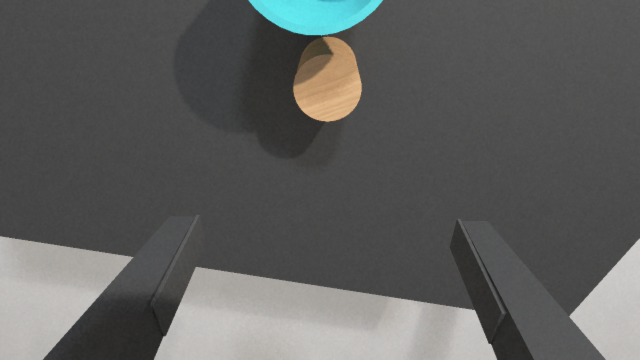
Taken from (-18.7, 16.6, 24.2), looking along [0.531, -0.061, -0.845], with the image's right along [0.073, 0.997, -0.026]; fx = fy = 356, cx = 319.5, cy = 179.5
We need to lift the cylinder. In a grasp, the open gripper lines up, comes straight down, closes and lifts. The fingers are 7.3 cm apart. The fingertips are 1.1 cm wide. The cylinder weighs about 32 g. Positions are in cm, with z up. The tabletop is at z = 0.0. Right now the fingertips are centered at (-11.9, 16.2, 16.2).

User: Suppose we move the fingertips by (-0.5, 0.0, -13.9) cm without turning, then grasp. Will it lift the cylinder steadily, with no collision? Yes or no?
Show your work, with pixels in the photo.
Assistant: Open fingertips: (269, 76) and (388, 77)
Their height above the table: 2.3 cm
Way in: clear.
The fingers overlap it by 2.5 cm from their tips.
Width at the pads: 3.7 cm
Once gripped, the pads press on it head-on.
Weight: about 32 g
Center of mass: (327, 77), 0.0 cm horizontally from the middle of where it's gripped
The pads can hold that.
Answer: Yes

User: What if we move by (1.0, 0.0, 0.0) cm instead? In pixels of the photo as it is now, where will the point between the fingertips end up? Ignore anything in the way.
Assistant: (329, 255)

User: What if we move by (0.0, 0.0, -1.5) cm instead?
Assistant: (327, 201)
